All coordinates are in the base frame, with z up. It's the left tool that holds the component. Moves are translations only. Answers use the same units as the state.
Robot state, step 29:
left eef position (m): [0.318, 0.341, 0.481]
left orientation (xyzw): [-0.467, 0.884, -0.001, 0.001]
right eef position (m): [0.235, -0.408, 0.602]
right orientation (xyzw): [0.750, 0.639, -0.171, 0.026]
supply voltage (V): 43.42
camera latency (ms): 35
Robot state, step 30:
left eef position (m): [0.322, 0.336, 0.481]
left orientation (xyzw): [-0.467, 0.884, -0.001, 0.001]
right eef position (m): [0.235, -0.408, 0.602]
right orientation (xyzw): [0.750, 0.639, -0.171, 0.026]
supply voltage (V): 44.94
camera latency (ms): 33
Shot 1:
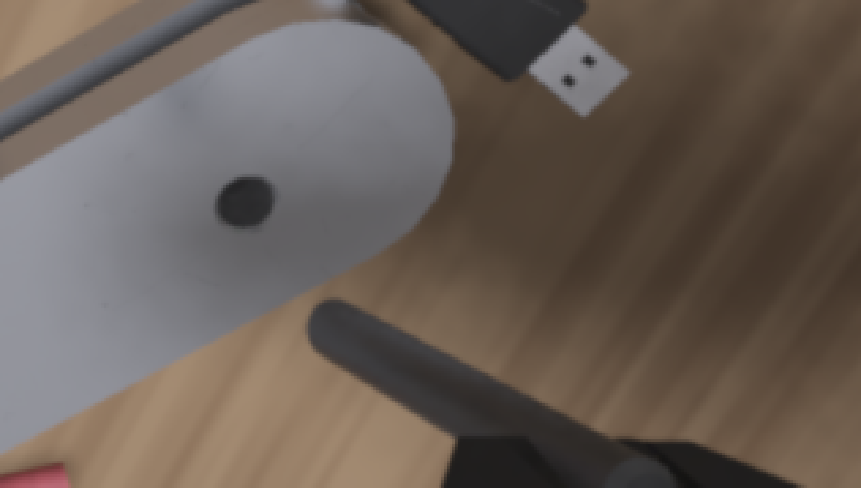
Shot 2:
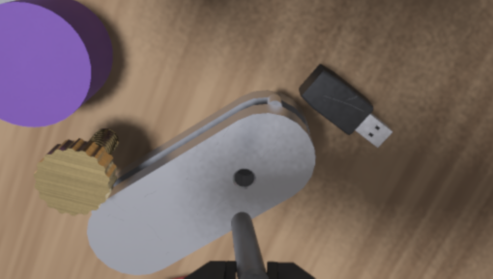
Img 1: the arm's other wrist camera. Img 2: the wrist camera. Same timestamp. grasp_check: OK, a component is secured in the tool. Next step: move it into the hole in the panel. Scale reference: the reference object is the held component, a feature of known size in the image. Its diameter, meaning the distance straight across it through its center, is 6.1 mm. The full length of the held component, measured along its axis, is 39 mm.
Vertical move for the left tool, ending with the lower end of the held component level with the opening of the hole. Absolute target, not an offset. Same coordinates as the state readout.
[0.322, 0.336, 0.459]

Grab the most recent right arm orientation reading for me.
[0.750, 0.639, -0.171, 0.026]

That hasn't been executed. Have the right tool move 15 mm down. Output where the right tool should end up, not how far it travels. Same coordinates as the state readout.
[0.235, -0.408, 0.587]

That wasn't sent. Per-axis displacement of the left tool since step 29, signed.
[0.004, -0.005, 0.000]

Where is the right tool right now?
[0.235, -0.408, 0.602]
